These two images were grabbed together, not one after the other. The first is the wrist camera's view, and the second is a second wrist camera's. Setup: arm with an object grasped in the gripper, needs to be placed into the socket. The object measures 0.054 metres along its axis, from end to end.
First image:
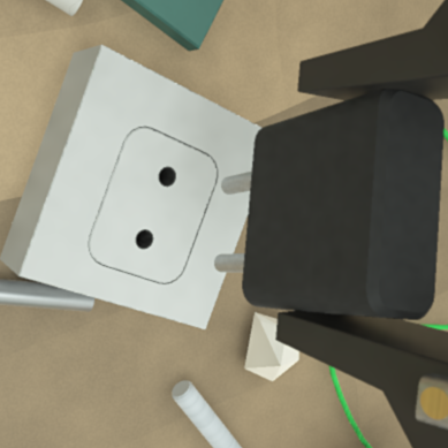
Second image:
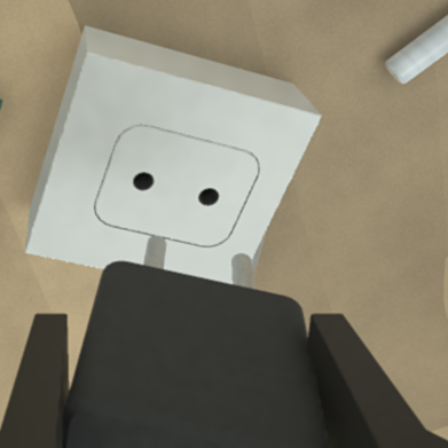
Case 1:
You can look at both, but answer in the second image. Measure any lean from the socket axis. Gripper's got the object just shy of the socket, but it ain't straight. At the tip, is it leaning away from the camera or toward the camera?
Away

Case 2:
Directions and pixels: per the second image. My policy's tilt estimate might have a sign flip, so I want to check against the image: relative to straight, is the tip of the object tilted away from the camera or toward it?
The tip is tilted away from the camera.

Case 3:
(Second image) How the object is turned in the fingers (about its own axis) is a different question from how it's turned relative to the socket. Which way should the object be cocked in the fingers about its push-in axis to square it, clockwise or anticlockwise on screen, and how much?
anticlockwise, 8°

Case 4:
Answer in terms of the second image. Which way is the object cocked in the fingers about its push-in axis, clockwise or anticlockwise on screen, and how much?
clockwise, 8°

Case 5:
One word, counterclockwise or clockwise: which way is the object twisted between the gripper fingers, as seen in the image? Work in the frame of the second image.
clockwise

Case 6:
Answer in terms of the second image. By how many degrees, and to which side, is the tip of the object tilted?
11° to the right

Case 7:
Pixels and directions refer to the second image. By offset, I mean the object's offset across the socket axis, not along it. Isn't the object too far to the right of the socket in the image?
Yes

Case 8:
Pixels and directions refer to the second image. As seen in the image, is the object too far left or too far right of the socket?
Too far right

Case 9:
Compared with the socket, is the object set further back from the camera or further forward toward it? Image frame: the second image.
Further forward

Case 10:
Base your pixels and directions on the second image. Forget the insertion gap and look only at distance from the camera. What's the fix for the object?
Move it away from the camera.

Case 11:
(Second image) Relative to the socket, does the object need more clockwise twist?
Yes.

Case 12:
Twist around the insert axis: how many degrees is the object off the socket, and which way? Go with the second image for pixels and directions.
9°, counterclockwise
